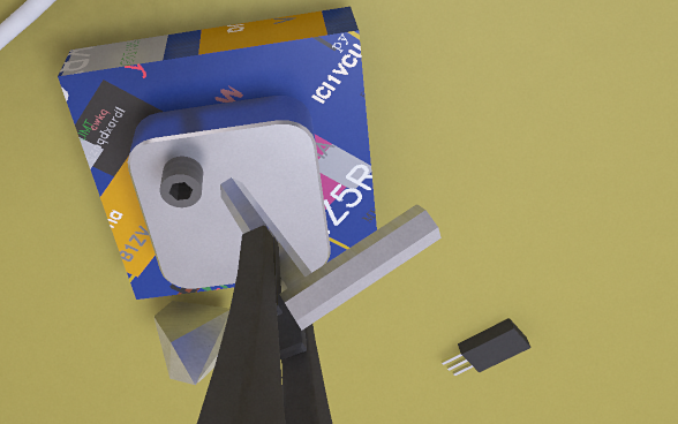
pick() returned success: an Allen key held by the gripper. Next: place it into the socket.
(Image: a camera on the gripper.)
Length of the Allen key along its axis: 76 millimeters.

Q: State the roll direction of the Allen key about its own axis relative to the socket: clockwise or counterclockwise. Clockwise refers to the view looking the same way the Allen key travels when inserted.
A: Counterclockwise

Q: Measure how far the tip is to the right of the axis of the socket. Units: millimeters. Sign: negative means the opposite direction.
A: 14.4

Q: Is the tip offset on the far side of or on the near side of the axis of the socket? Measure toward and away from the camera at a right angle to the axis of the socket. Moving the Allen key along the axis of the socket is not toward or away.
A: Near side

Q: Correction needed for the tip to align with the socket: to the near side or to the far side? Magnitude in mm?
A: Far side, 15.5 mm

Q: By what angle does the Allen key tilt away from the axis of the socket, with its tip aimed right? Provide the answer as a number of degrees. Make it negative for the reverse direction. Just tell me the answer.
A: -9.4

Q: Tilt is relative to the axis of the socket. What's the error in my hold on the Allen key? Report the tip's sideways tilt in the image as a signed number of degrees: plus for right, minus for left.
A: -9.4°

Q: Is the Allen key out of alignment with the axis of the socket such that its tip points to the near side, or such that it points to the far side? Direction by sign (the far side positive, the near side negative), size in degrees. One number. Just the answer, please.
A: 23.3

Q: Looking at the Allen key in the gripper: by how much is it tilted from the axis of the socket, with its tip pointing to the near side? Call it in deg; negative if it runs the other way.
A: -23.3

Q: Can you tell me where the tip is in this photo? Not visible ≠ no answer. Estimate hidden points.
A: (231, 189)

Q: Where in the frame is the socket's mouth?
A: (180, 191)

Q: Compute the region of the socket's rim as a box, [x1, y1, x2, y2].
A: [169, 182, 192, 200]

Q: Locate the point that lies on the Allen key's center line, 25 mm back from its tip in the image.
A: (250, 217)

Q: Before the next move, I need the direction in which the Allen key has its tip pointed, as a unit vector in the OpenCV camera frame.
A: [-0.21, -0.14, 0.97]

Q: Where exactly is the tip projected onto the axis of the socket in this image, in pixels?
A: (176, 229)

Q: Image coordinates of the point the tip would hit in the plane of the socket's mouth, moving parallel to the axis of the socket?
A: (232, 153)
